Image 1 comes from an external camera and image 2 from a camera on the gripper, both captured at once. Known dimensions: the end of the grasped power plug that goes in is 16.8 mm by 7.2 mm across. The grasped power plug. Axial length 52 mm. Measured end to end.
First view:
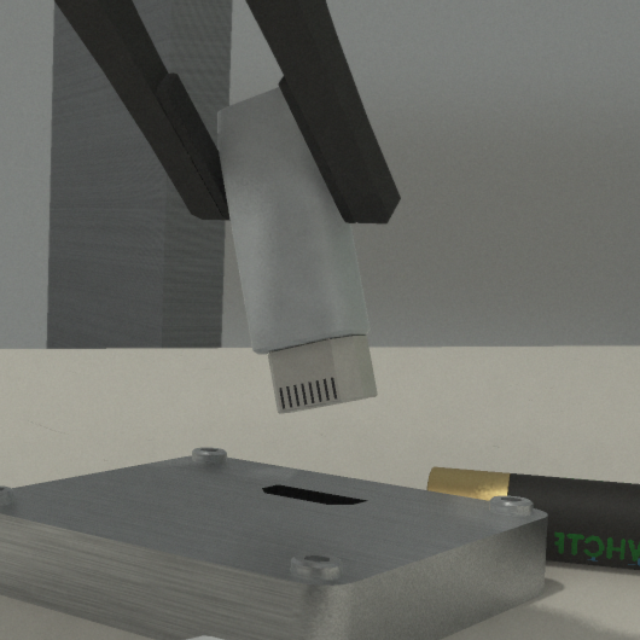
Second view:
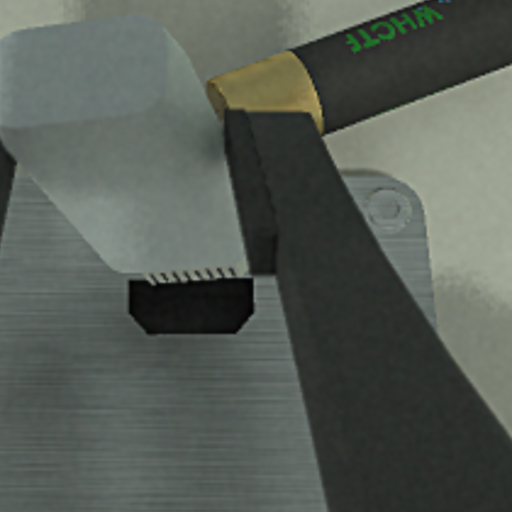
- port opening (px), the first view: (309, 495)
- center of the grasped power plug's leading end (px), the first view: (322, 405)
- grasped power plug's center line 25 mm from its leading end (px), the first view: (295, 257)
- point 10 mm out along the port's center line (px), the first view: (311, 434)
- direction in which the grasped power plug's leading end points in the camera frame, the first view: [0.15, 0.98, -0.13]
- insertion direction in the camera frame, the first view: [-0.02, 1.00, 0.08]
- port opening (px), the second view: (191, 306)
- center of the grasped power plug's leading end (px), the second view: (196, 253)
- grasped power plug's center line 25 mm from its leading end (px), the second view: (148, 180)
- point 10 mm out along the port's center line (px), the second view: (195, 285)
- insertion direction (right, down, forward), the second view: [0.00, 0.42, 0.91]
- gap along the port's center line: 14.5 mm
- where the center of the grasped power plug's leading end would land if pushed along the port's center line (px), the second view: (190, 285)
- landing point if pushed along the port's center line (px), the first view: (319, 493)

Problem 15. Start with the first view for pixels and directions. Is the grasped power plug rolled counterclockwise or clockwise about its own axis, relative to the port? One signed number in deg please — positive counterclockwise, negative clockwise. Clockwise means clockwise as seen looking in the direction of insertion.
0

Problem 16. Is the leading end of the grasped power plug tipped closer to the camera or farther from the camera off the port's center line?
closer

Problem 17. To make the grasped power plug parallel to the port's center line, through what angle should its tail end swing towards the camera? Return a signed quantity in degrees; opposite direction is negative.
10

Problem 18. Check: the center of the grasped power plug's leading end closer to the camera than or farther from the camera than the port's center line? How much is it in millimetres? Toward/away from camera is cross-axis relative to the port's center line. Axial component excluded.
2.5 mm farther

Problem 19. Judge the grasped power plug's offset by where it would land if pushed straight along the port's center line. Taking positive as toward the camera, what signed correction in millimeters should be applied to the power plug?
+2.5 mm

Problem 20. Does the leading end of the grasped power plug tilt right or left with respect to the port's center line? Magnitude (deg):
12° right
